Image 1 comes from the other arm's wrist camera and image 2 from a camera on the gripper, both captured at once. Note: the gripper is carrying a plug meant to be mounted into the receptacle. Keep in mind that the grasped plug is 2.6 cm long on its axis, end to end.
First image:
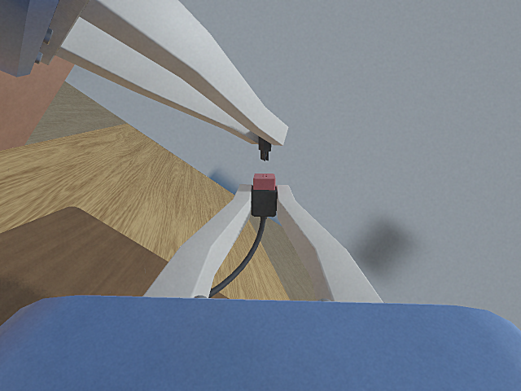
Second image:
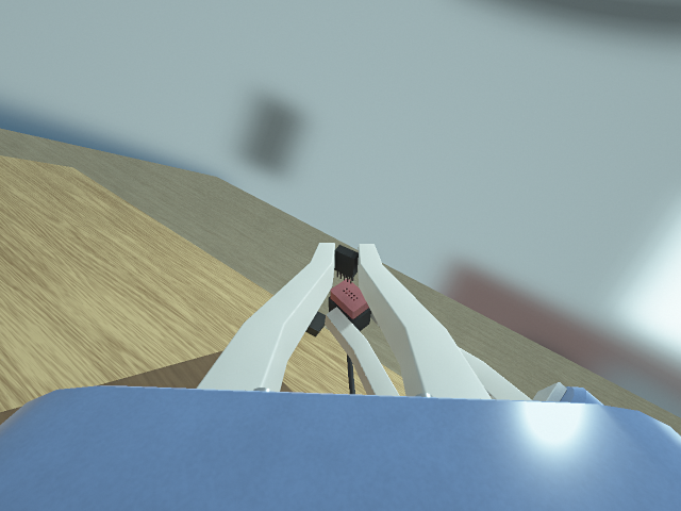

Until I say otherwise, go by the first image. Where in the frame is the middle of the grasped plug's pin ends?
(264, 160)

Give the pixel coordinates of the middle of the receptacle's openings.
(264, 175)

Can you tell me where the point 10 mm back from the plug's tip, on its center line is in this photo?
(264, 147)

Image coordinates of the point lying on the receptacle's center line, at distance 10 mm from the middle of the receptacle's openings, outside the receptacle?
(264, 163)

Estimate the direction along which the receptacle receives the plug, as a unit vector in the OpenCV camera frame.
[-0.01, 0.97, 0.25]

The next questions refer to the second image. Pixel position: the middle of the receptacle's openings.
(350, 294)

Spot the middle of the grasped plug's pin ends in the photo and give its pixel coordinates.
(345, 278)

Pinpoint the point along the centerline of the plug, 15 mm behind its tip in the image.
(346, 263)

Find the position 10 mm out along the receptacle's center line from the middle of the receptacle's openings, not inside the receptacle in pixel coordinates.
(350, 284)

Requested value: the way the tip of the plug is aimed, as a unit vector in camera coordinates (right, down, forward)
[-0.03, 0.69, 0.72]

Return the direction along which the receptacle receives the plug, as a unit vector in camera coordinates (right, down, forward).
[-0.01, 0.71, 0.71]

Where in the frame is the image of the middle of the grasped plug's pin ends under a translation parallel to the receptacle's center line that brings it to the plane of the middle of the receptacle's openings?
(344, 290)

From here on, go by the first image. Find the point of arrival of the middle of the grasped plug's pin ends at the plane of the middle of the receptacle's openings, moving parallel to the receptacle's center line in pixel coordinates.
(264, 174)

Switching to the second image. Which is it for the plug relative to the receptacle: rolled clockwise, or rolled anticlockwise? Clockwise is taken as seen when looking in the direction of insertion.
anticlockwise

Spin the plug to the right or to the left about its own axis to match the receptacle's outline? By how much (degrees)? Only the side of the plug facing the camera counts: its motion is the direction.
18.3° left

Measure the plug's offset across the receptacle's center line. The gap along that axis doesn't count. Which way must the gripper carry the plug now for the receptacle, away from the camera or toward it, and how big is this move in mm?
Toward the camera, 3 mm.

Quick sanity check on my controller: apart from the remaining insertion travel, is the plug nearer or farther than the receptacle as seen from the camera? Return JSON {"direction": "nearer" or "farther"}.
{"direction": "farther"}

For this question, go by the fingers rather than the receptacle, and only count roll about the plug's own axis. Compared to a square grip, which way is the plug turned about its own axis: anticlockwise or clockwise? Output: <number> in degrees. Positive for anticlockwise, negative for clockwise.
-28.7

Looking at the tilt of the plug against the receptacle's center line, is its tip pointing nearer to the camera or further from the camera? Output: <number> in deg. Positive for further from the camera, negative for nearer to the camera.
1.3

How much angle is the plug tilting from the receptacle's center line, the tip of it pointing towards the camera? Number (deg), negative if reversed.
-1.3

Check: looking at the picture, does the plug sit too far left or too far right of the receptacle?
Too far left

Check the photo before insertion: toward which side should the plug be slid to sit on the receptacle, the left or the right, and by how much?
The right, 4 mm
